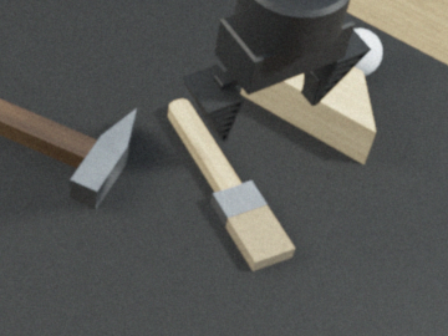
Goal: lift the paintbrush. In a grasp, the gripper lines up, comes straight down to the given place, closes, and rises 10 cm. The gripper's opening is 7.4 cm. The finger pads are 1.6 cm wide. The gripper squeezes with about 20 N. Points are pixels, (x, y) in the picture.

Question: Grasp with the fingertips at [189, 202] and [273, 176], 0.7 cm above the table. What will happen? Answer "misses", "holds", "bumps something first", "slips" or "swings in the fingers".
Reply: holds
